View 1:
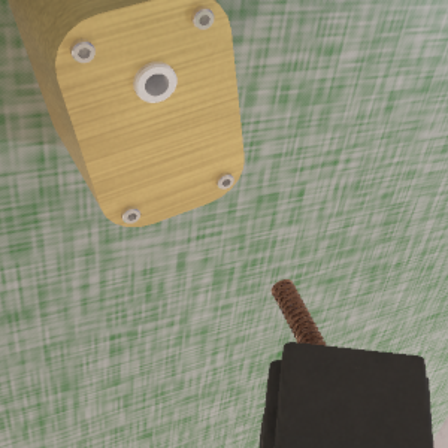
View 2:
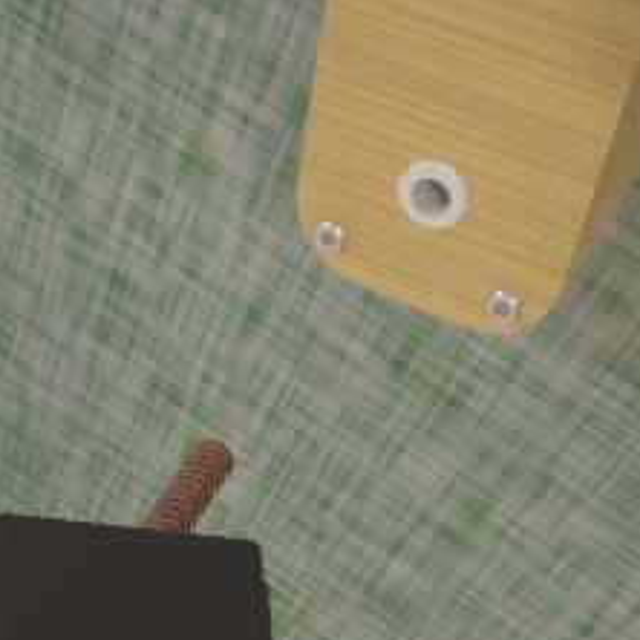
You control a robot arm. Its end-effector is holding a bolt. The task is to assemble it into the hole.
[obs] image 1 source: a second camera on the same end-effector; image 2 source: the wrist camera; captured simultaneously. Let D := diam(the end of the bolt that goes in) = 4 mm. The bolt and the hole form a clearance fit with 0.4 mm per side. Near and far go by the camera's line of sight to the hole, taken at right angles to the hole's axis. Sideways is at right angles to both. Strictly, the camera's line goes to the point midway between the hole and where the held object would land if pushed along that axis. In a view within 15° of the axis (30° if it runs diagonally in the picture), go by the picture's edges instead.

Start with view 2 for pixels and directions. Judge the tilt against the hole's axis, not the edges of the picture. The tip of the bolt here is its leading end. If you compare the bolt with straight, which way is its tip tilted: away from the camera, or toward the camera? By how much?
Away from the camera, 3.5 degrees

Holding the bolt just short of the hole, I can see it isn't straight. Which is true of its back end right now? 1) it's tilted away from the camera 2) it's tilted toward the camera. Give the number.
2

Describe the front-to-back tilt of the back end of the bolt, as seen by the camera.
Leaning toward the camera

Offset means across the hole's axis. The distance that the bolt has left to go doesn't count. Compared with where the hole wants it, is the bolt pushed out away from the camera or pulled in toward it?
Pulled in

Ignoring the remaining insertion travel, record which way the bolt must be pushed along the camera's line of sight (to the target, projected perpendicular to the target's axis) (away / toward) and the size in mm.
Away, 3.2 mm

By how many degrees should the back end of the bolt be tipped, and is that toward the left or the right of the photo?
4.0°, toward the left.

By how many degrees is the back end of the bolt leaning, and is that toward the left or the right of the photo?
4.0°, toward the right.

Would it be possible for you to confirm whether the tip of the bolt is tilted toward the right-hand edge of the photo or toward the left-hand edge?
It is tilted toward the left-hand edge.
